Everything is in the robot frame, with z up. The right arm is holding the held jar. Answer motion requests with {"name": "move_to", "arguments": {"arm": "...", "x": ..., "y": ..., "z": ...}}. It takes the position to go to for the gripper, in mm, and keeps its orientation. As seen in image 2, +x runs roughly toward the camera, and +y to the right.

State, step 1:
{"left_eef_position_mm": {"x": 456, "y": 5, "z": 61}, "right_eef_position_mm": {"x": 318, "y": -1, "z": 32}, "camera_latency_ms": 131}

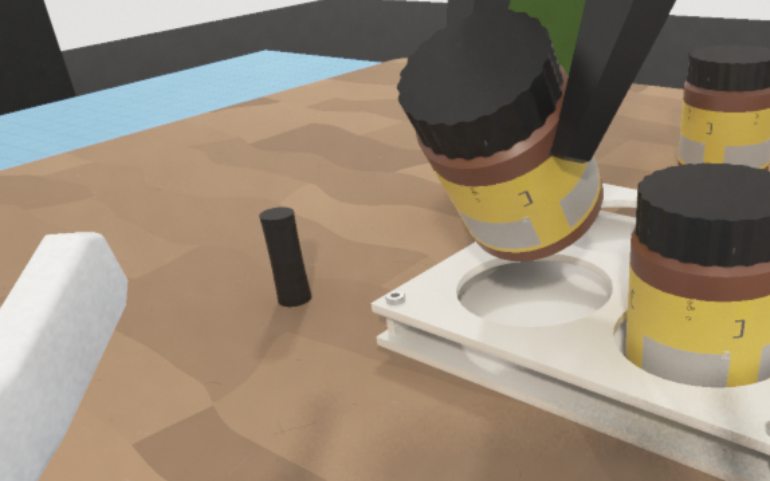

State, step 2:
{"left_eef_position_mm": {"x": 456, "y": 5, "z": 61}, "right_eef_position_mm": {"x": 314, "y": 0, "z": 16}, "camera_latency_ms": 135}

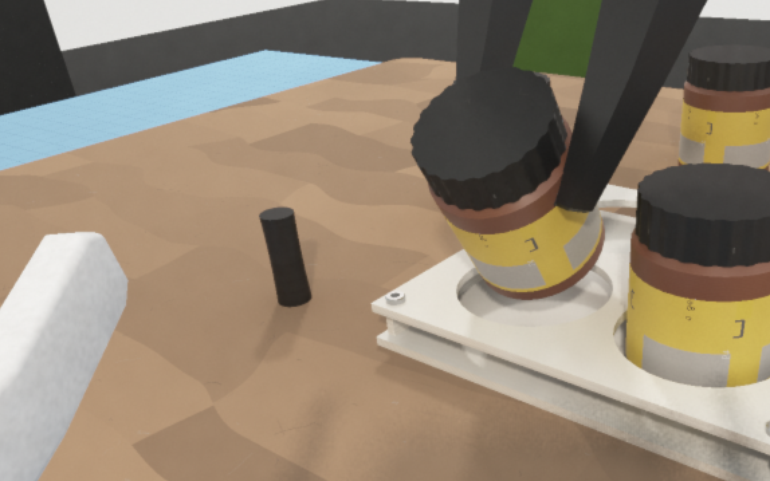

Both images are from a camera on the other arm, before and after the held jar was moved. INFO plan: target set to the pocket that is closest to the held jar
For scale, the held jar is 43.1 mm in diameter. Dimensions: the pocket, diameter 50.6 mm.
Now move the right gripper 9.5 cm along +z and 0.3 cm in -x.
{"name": "move_to", "arguments": {"arm": "right", "x": 311, "y": 0, "z": 111}}

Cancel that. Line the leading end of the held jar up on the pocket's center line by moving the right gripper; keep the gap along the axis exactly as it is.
{"name": "move_to", "arguments": {"arm": "right", "x": 322, "y": -2, "z": 16}}
